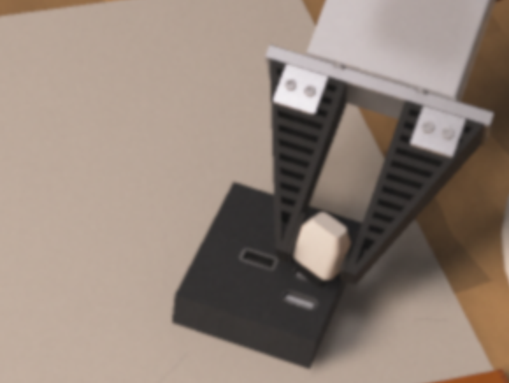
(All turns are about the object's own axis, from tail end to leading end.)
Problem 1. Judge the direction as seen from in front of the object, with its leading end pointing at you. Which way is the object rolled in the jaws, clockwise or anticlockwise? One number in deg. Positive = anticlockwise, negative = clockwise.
19.4
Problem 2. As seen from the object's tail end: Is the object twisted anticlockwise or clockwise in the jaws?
clockwise
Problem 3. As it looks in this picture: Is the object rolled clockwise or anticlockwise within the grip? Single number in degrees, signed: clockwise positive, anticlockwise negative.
19.4
